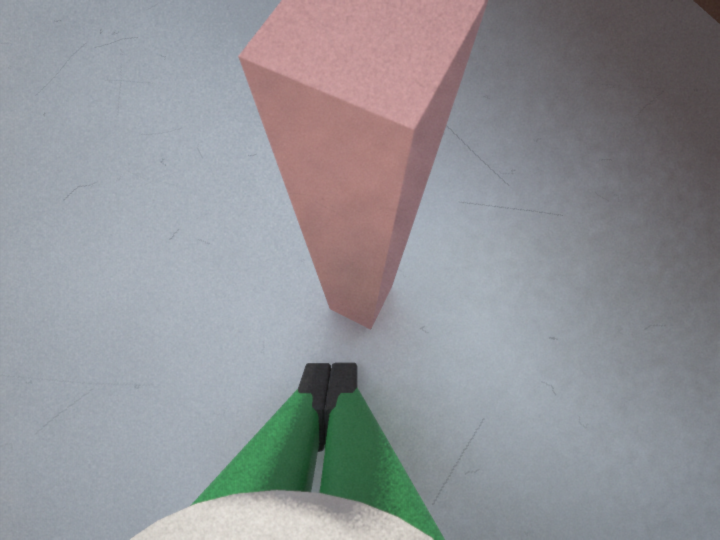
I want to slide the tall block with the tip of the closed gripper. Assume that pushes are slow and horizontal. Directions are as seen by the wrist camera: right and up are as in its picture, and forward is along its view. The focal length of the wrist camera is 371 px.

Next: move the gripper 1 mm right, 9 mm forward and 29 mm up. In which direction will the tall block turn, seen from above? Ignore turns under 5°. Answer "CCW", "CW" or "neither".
CW
